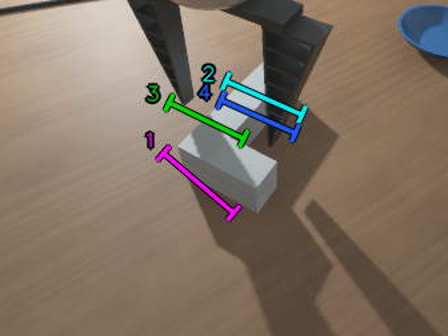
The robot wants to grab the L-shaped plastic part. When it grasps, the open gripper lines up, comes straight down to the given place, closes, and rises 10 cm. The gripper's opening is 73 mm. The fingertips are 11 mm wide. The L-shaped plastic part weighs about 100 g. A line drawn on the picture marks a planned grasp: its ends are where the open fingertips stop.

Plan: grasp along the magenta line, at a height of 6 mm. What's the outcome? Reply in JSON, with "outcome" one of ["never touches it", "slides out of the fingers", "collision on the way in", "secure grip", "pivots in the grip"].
{"outcome": "slides out of the fingers"}
